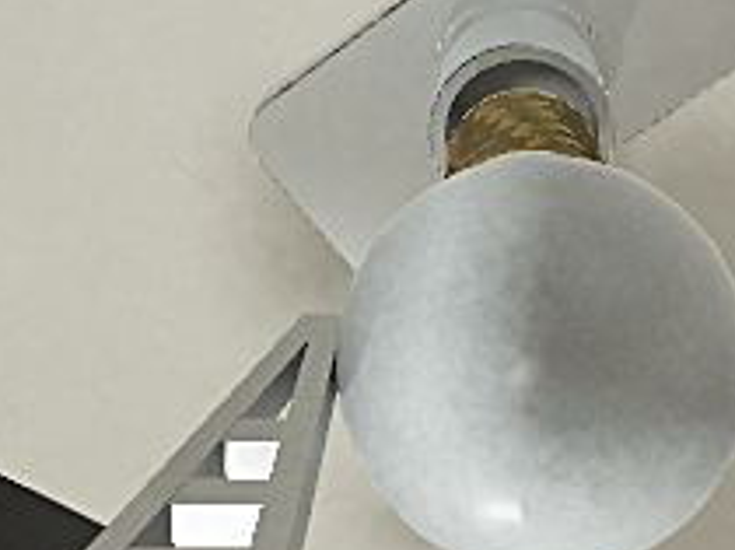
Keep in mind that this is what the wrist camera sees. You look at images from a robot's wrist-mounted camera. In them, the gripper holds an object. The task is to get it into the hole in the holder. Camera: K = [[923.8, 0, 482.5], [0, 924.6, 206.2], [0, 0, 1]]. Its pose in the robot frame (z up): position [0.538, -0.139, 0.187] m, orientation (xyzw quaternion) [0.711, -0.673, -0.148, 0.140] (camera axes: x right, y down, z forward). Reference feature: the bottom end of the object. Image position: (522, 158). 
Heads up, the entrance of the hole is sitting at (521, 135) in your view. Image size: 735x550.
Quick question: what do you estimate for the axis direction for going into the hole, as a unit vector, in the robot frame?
[0.00, 0.00, -1.00]
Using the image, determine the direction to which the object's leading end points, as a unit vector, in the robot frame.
[0.06, 0.03, -1.00]
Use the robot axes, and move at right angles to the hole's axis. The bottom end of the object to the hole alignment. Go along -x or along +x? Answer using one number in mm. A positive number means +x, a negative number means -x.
2
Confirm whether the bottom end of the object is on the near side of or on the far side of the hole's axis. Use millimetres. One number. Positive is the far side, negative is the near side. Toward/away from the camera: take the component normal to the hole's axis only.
2
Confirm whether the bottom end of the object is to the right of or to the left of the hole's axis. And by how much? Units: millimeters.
0 mm
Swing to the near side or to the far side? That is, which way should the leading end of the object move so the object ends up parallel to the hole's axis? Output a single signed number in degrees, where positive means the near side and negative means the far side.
-4
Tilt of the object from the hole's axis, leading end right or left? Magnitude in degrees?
left, 1°
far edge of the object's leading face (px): (525, 220)
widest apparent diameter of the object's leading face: 141 px
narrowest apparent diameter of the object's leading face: 128 px
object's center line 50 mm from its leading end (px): (539, 332)
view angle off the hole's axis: 19°
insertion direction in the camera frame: [0.02, -0.40, 0.92]
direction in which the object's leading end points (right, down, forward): [0.00, -0.46, 0.89]
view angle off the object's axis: 24°
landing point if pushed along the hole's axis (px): (522, 144)
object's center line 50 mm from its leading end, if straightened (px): (530, 309)
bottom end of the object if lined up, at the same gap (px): (522, 149)
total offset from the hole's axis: 2 mm
